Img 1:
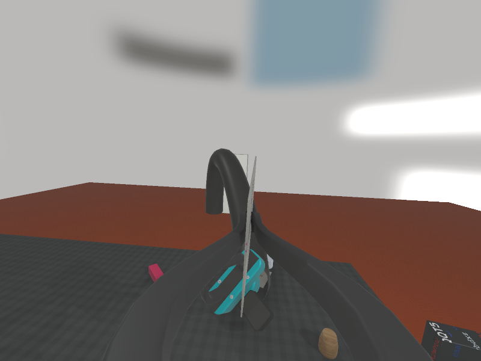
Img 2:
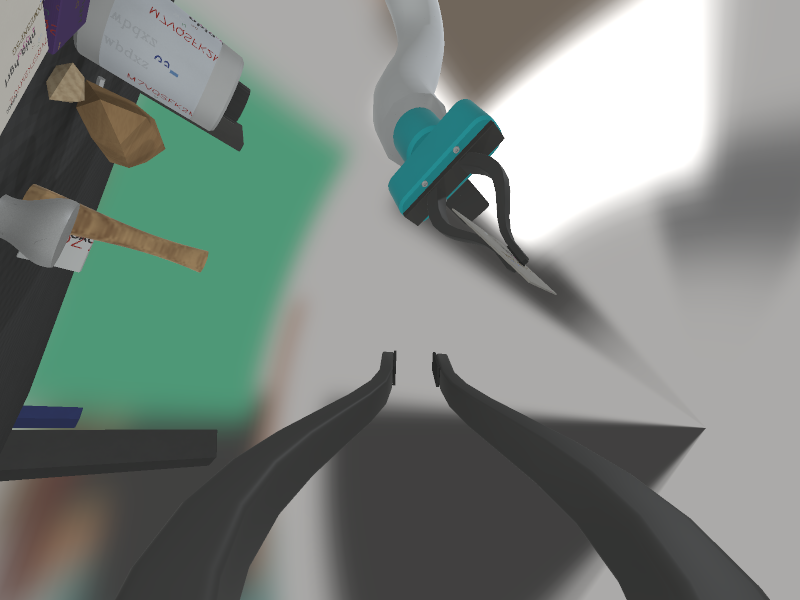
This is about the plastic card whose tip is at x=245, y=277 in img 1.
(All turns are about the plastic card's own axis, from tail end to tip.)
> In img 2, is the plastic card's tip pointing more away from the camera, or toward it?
toward
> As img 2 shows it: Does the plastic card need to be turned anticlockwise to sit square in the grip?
no
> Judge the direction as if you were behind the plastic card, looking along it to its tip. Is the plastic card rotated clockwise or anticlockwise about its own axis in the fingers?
clockwise
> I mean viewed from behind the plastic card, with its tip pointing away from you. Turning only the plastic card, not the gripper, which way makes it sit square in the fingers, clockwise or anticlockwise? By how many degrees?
anticlockwise, 7°
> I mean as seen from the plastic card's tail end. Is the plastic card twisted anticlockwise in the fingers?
no
